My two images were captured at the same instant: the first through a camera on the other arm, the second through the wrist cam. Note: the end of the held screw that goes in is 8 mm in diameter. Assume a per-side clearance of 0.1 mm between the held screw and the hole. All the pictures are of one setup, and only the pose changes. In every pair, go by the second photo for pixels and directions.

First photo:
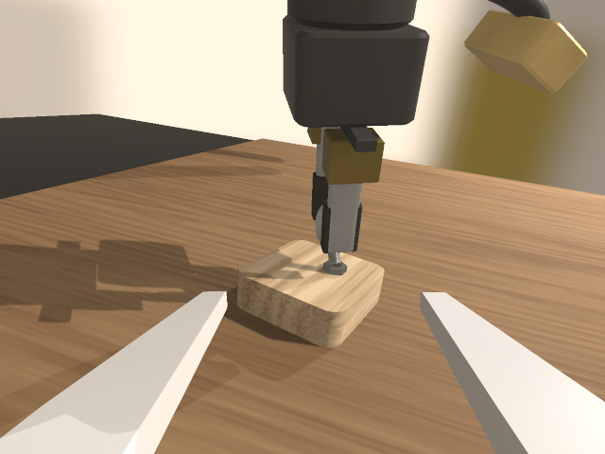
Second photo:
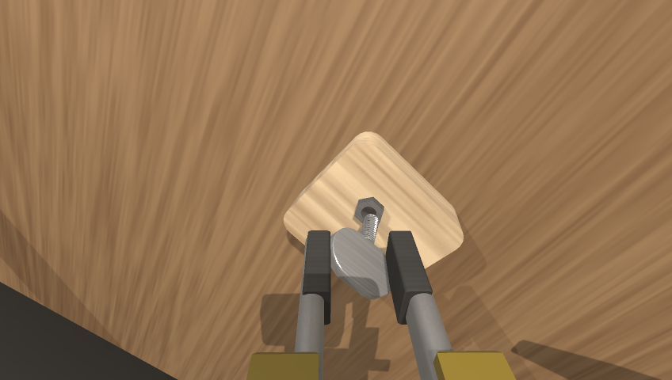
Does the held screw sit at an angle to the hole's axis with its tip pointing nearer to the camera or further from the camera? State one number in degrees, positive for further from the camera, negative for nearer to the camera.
-11.2
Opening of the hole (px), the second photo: [368, 213]
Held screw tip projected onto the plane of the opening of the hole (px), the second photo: [372, 216]

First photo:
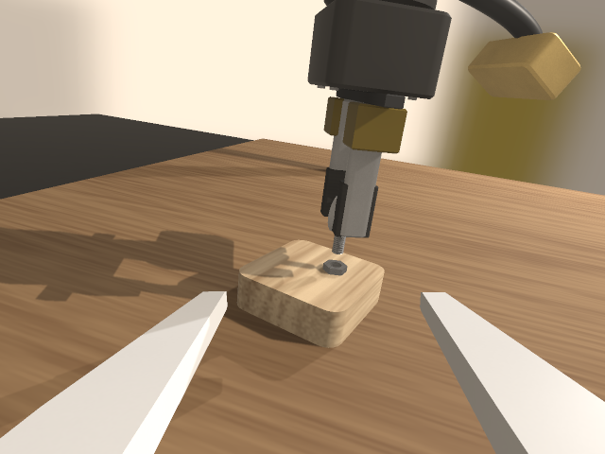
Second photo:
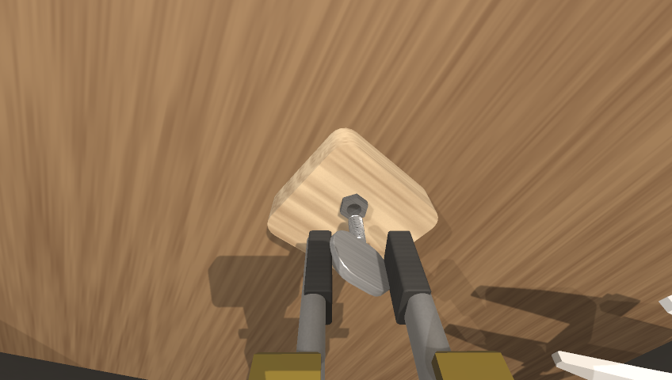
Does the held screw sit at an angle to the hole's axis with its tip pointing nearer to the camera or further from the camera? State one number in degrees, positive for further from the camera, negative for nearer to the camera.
0.0
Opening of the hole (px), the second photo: [354, 209]
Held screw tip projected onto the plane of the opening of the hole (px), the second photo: [354, 209]

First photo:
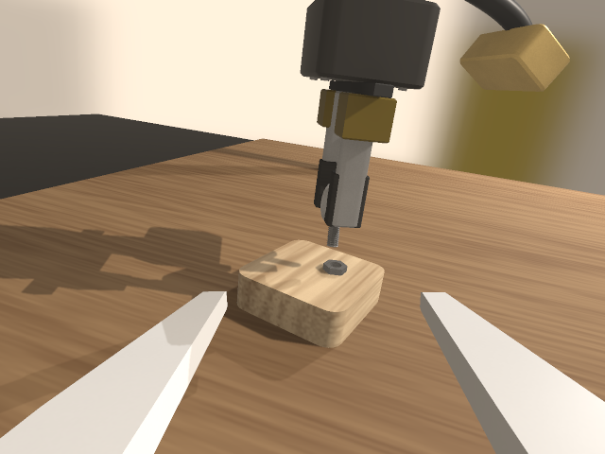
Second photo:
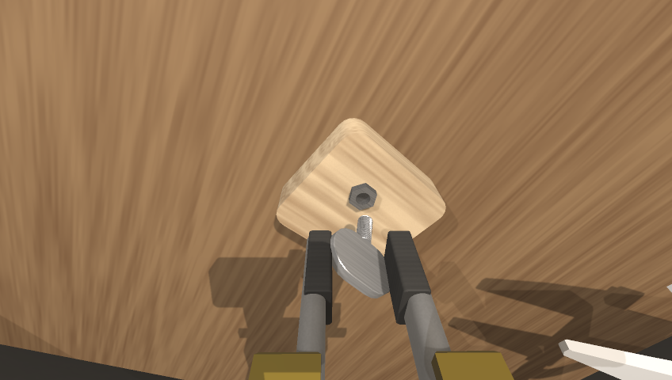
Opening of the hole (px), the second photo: [363, 199]
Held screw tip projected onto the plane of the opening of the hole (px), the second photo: [362, 205]

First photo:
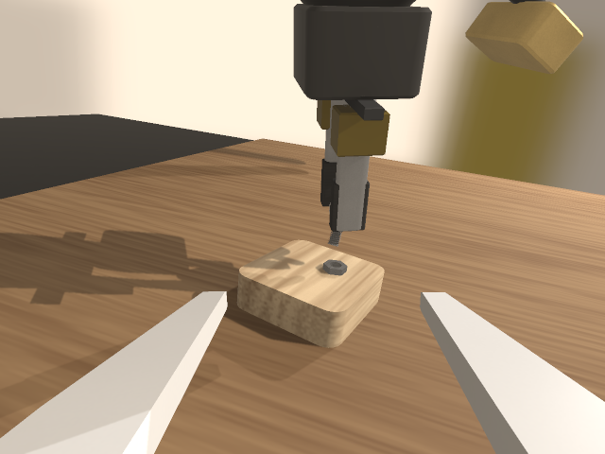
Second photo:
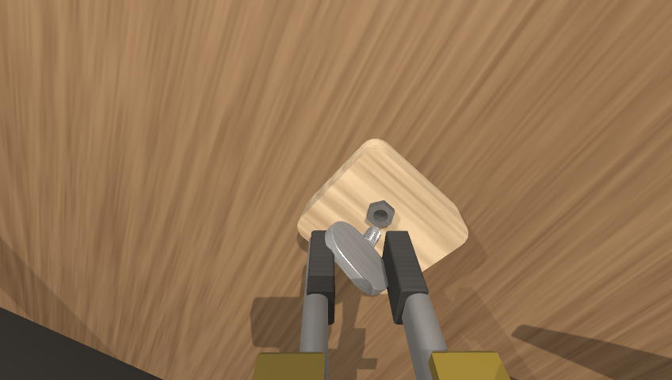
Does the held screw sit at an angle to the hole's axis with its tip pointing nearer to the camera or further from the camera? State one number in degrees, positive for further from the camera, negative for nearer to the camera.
12.5
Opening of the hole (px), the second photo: [380, 215]
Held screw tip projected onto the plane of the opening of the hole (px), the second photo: [374, 219]

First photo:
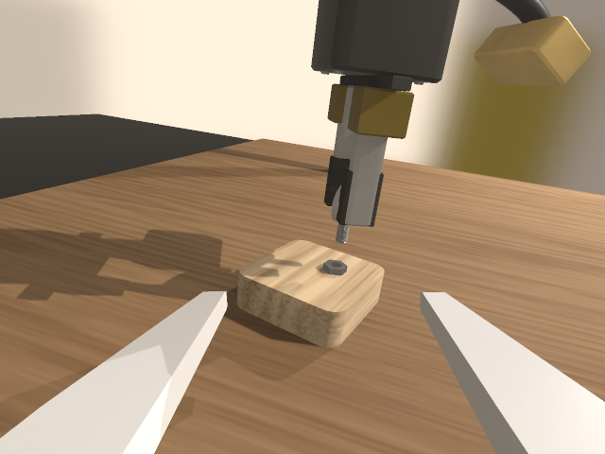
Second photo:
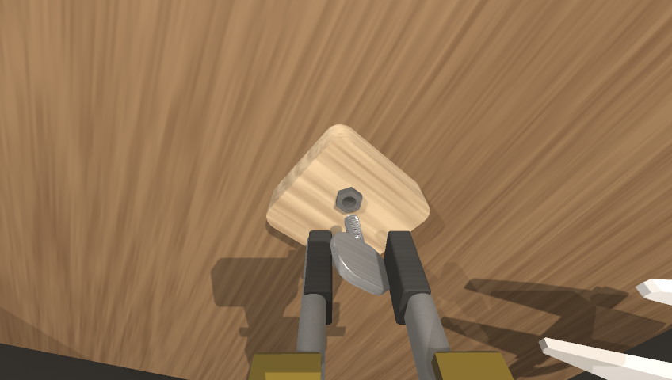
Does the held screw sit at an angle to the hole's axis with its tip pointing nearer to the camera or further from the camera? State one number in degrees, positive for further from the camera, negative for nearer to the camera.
-2.1
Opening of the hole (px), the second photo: [349, 202]
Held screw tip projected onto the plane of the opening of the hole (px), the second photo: [349, 200]

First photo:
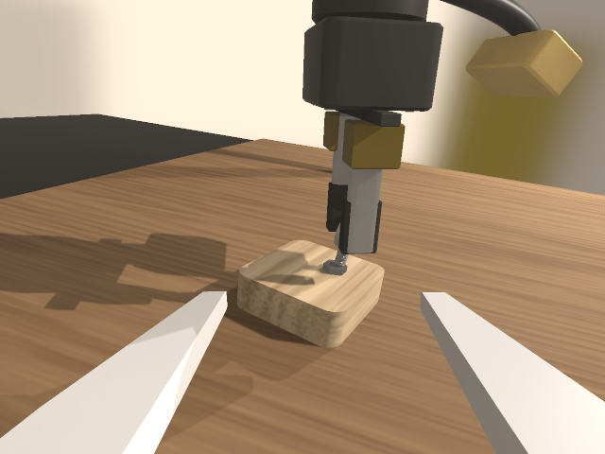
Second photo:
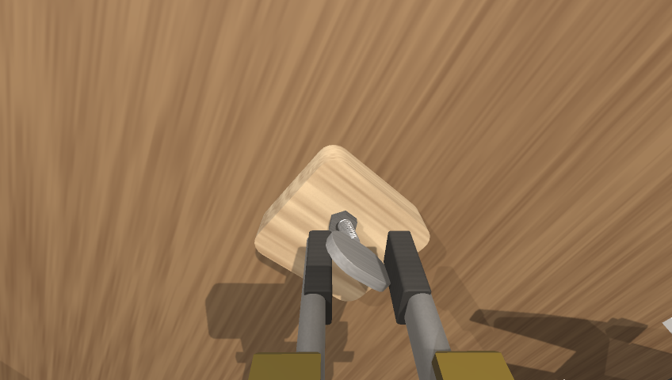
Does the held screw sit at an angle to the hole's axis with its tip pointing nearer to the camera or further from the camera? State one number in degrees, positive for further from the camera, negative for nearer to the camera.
2.7
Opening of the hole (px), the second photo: [343, 227]
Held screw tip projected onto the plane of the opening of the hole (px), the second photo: [344, 223]
